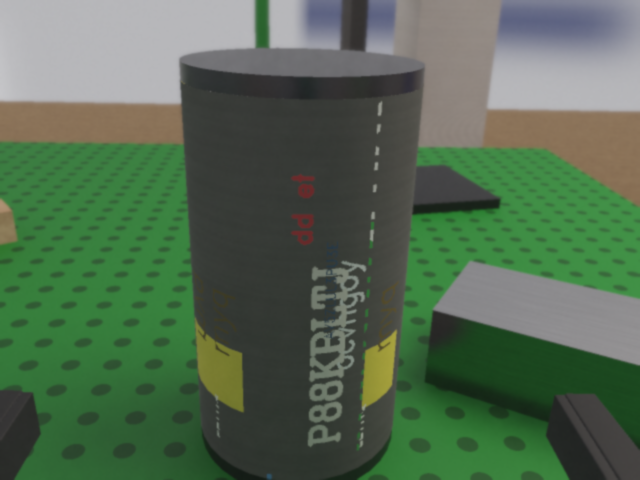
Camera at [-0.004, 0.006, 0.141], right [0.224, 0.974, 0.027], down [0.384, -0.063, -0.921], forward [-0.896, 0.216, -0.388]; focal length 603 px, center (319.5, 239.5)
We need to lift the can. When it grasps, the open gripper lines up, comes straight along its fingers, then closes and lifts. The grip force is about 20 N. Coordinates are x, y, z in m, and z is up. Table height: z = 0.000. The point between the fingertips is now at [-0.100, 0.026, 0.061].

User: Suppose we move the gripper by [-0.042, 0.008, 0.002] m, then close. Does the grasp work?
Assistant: No

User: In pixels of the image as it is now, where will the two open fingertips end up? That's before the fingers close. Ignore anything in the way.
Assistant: [100, 300] and [487, 304]
